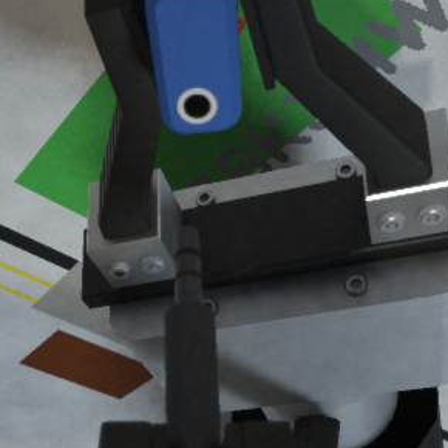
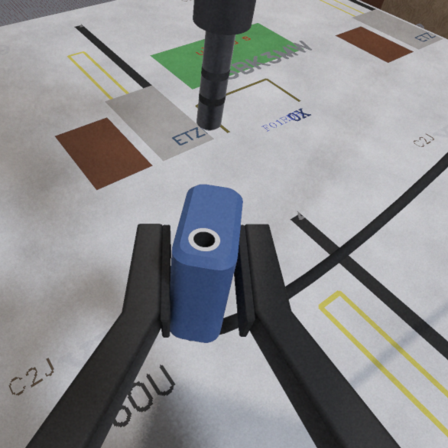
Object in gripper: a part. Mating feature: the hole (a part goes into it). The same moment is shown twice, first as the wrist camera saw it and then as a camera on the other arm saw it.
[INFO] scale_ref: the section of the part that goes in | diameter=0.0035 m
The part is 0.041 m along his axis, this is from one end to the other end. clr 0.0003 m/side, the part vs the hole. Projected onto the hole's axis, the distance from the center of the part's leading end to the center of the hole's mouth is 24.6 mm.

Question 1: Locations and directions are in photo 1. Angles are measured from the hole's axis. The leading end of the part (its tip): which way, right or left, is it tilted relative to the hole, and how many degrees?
Left, 2.2°
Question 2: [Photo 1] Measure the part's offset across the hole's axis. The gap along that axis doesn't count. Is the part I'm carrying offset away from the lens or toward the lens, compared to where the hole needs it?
It's offset away from the lens.
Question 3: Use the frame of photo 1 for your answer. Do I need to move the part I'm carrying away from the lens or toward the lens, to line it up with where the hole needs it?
I need to move it toward the lens.
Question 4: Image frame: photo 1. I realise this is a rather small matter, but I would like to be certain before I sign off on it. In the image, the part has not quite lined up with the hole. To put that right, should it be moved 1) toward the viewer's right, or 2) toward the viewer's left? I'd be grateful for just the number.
1
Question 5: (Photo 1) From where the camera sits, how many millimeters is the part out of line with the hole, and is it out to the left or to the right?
1.3 mm, to the left
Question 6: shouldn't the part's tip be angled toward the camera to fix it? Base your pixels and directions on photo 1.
no
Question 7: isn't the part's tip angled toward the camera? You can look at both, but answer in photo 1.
yes
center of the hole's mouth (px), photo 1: (197, 106)
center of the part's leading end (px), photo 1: (186, 231)
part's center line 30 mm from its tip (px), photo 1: (193, 428)
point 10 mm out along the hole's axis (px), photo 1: (196, 149)
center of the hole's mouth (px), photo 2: (204, 239)
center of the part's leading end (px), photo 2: (208, 125)
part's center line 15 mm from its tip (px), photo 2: (223, 11)
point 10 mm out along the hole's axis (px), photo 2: (209, 198)
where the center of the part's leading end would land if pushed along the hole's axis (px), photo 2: (195, 244)
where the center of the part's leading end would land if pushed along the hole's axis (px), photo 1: (188, 117)
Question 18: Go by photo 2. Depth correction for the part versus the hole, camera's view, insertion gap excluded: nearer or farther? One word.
farther
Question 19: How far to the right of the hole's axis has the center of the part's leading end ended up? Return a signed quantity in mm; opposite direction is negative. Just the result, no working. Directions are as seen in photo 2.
-1.6
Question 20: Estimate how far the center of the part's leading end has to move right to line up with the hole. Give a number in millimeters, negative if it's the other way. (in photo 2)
1.6
